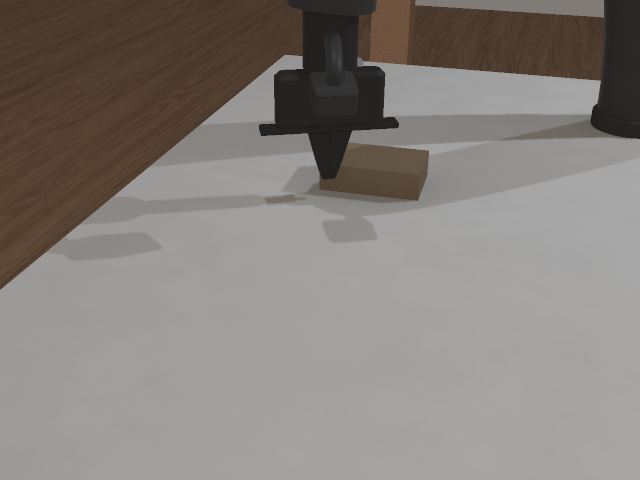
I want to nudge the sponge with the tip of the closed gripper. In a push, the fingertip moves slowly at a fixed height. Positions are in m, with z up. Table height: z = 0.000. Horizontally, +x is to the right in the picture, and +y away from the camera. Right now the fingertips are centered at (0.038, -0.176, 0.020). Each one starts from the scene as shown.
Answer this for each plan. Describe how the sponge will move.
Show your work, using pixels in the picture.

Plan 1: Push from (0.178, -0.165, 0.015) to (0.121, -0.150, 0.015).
Center of mass: (375, 169)
Path: (469, 179) to (410, 173)
Looking along the push, its line passes 0.001 m left of the center of mass.
That leaves almost no lever to turn it.
Answer: It slides along with almost no turn.

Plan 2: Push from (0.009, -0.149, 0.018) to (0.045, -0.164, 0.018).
Center of mass: (375, 169)
Path: (298, 168) to (334, 174)
Looking along the push, its line passes 0.038 m right of the center of mass.
Pushing on the right turns it counterclockwise.
Answer: It slides, and turns counterclockwise by about 15° (seen from above).

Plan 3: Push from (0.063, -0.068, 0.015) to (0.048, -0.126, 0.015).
Center of mass: (375, 169)
Path: (350, 143) to (337, 163)
Looking along the push, its line passes 0.040 m right of the center of mass.
Pushing on the right turns it counterclockwise.
Answer: It slides, and turns counterclockwise by about 25° (seen from above).

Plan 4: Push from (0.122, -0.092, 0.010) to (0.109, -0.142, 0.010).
Center of mass: (375, 169)
Path: (405, 155) to (397, 174)
Looking along the push, its line passes 0.022 m left of the center of mass.
Pushing on the left turns it clockwise.
Answer: It slides, and turns clockwise by about 25° (seen from above).

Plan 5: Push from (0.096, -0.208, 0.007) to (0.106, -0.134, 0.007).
Center of mass: (375, 169)
Path: (389, 204) to (393, 173)
Looking along the push, its line passes 0.019 m right of the center of mass.
Pushing on the right turns it counterclockwise.
Answer: It slides, and turns counterclockwise by about 35° (seen from above).

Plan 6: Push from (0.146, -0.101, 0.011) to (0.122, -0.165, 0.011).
Center of mass: (375, 169)
Path: (429, 158) to (412, 183)
Looking along the push, its line passes 0.042 m left of the center of mass.
Pushing on the left turns it clockwise.
Answer: It slides, and turns clockwise by about 40° (seen from above).

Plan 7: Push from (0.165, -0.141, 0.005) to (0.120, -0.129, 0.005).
Center of mass: (375, 169)
Path: (451, 179) to (406, 174)
Looking along the push, its line passes 0.019 m right of the center of mass.
Pushing on the right turns it counterclockwise.
Answer: It slides, and turns counterclockwise by about 10° (seen from above).

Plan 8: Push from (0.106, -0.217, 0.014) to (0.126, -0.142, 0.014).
Center of mass: (375, 169)
Path: (401, 202) to (414, 170)
Looking along the push, its line passes 0.039 m right of the center of mass.
Pushing on the right turns it counterclockwise.
Answer: It slides, and turns counterclockwise by about 35° (seen from above).
